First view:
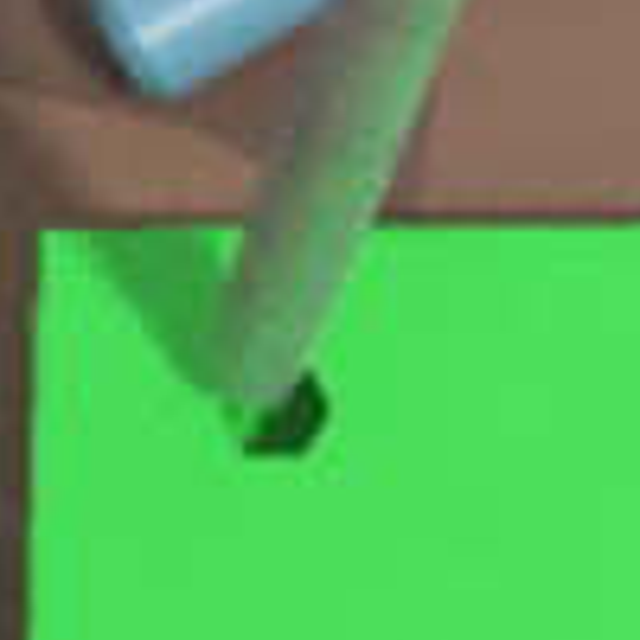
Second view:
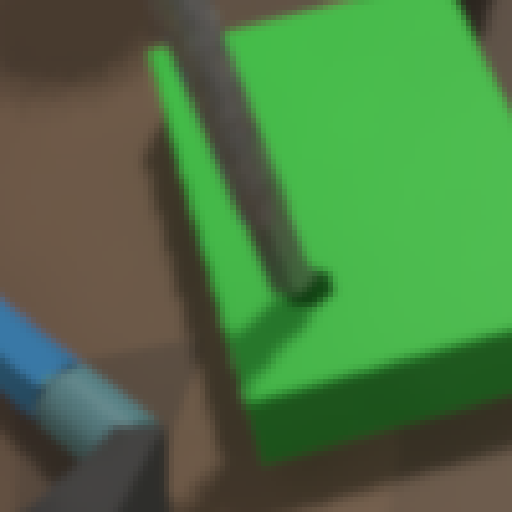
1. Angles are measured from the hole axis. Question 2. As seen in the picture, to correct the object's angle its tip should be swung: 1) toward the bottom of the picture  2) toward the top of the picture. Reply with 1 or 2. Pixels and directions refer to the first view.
2

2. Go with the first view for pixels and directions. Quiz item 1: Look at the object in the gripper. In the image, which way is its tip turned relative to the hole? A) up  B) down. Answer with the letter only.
B

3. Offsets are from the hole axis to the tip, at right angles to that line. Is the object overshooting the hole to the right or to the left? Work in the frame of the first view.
left

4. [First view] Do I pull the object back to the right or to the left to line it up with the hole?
right

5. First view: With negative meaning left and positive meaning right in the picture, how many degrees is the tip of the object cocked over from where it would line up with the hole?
-12.7°

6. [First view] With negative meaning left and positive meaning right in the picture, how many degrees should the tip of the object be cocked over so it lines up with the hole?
12.7°

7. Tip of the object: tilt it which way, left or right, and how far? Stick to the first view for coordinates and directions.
12.7° to the right

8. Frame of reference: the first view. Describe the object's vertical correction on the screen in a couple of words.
Move it down

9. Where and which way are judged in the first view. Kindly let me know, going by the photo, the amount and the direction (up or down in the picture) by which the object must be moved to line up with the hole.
Down, 1.7 mm

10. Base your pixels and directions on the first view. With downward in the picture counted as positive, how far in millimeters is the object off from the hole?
-1.7 mm
